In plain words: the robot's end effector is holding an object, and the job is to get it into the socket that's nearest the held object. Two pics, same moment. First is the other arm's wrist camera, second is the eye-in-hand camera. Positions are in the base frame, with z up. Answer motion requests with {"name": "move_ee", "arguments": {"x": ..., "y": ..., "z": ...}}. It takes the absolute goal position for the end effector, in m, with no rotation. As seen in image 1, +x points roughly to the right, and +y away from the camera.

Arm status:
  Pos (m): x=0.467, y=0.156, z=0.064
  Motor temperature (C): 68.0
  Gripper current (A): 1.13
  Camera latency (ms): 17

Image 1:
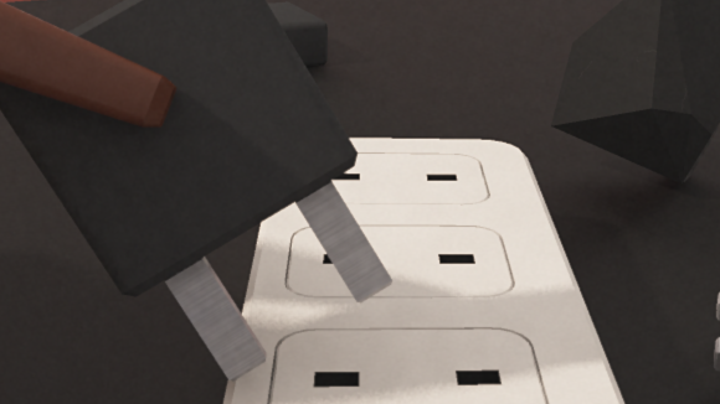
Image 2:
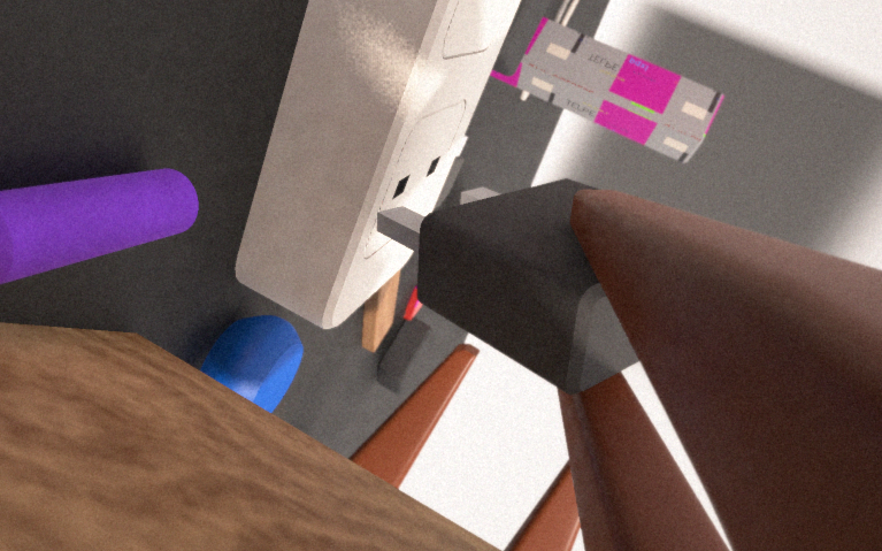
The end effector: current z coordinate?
0.064
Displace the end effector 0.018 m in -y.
{"name": "move_ee", "arguments": {"x": 0.467, "y": 0.138, "z": 0.064}}
